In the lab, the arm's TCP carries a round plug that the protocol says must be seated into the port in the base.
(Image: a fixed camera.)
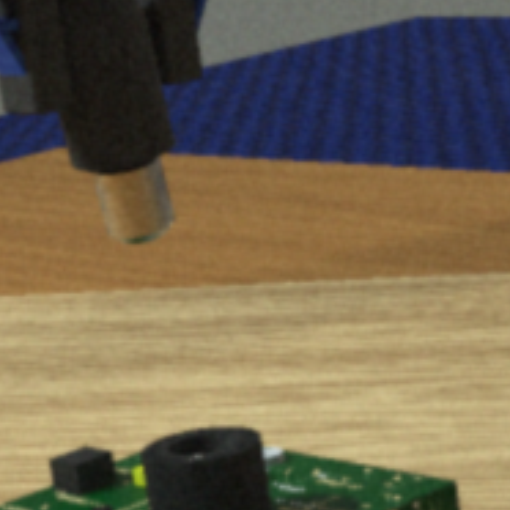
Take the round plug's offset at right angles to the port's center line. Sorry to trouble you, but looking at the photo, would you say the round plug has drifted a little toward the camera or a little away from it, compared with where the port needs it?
toward
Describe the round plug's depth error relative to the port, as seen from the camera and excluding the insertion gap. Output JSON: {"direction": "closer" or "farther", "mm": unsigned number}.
{"direction": "closer", "mm": 3.3}
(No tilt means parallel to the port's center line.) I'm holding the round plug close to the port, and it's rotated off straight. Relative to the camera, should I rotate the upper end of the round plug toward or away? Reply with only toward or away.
away
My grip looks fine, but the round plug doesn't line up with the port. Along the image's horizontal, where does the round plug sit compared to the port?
To the left of it.
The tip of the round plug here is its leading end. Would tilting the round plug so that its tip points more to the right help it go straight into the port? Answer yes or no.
no
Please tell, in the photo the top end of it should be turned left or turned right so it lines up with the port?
right
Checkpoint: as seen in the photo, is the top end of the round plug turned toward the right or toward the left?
left
